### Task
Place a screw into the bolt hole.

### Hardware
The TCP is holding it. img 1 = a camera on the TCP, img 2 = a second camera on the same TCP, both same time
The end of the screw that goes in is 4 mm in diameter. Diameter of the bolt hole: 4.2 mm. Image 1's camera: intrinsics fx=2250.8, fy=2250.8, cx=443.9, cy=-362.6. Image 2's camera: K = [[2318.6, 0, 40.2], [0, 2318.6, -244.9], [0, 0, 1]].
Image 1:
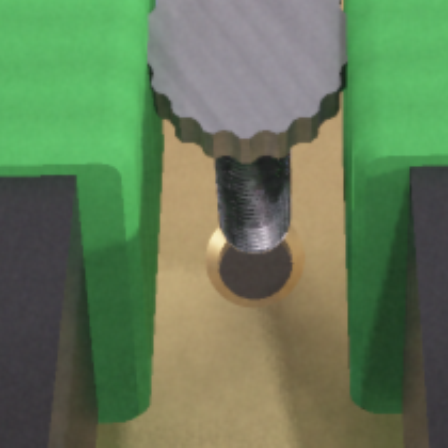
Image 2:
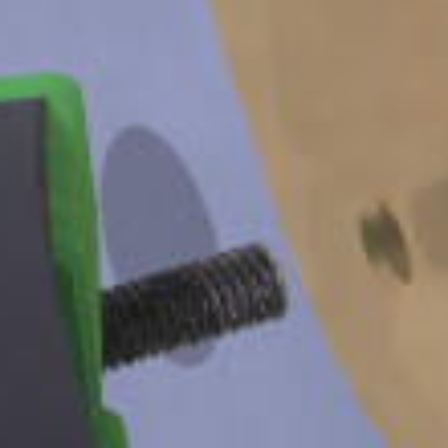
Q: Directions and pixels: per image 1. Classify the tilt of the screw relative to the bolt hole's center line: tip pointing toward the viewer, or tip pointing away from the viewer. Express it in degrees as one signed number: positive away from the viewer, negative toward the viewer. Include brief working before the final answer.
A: If it were straight, the screw would be seen about 20° from end-on
It's seen about 20° from end-on
Its rear end leans 20 - 20 = 0°
Answer: 0
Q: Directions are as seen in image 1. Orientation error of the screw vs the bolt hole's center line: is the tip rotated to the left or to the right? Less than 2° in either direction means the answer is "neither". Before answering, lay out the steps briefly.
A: Tip at (255, 220)
20 mm back along its center line: (249, 71)
If it were straight, that would be at (247, 69)
The difference has a component of 1.4 px to the right
At about 21.4 px/mm, that's 1.4 / 21.4 = 0.1 mm
Its rear end leans asin(0.1 / 20) = 0° that way
Answer: neither
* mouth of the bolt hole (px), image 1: (255, 258)
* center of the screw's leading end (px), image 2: (271, 279)
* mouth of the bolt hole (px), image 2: (384, 246)
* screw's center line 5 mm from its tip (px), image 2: (178, 307)
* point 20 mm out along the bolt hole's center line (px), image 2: (5, 362)
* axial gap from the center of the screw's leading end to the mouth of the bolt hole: 6.1 mm
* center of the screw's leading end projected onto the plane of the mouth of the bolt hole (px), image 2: (384, 244)
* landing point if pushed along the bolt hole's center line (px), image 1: (257, 258)
